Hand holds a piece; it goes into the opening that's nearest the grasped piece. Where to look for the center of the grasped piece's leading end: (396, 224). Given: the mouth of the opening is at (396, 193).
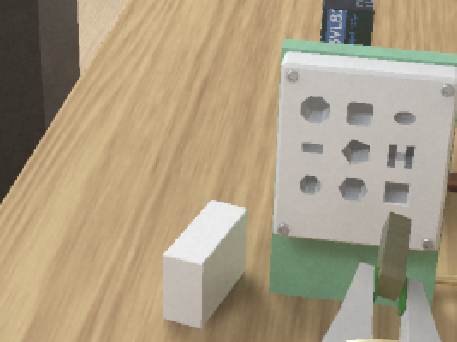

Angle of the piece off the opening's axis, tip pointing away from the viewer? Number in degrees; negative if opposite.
0
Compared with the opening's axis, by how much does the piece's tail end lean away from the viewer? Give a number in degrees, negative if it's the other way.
0
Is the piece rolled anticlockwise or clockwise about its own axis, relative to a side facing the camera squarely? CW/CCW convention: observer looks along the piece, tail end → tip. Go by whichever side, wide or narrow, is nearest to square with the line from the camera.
Clockwise
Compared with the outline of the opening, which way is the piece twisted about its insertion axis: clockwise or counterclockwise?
It's twisted clockwise.
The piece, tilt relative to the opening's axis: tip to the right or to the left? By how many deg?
Right, 2°
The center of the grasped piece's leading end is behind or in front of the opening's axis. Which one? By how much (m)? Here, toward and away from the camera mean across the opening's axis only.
0.000 m
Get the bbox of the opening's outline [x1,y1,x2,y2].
[383, 182, 409, 205]
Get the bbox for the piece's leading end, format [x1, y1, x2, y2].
[381, 211, 412, 237]
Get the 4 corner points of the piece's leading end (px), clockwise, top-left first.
(390, 211), (412, 219), (403, 237), (381, 229)
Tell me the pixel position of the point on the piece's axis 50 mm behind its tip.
(388, 285)
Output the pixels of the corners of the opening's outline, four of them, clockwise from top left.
(385, 182), (409, 184), (407, 205), (383, 202)
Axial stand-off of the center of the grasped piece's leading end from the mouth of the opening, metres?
0.028 m
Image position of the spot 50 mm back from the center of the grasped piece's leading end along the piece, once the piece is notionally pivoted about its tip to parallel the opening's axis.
(393, 285)
